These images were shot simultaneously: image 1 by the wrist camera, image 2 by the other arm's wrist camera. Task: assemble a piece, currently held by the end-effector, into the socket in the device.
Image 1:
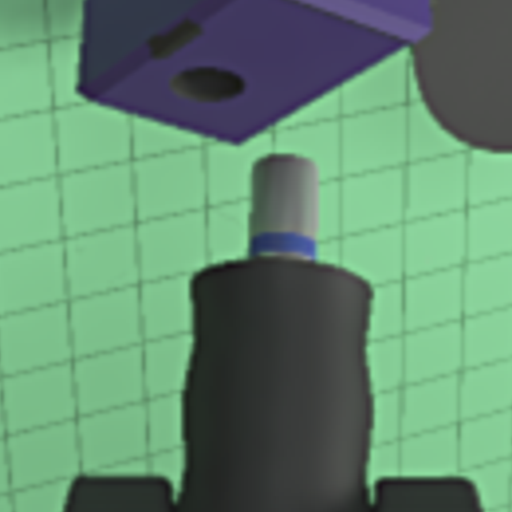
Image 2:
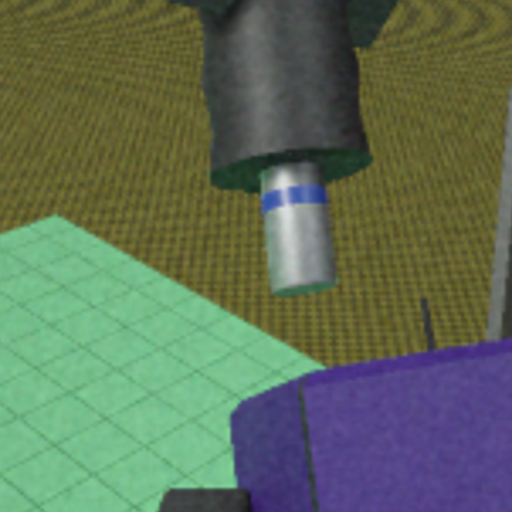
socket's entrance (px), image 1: (207, 85)
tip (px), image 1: (285, 166)
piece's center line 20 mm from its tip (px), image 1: (278, 365)
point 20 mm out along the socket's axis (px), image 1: (202, 269)
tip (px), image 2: (304, 289)
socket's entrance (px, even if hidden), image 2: (369, 373)
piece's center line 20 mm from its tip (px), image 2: (284, 108)
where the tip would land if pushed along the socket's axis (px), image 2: (316, 379)
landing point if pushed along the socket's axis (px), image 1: (284, 87)
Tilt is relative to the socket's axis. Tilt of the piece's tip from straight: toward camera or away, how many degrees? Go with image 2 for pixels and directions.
Toward, 2°
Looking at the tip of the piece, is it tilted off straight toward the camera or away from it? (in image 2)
Toward
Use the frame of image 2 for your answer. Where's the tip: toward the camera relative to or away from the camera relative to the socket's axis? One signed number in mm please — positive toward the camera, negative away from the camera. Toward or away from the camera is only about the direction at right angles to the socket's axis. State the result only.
6.2
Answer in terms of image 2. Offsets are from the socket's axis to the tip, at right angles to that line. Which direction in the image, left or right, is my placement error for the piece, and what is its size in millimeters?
Left, 5.6 mm
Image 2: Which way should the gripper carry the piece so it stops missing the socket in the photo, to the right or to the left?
It should carry it to the right.
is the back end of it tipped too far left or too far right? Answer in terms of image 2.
right
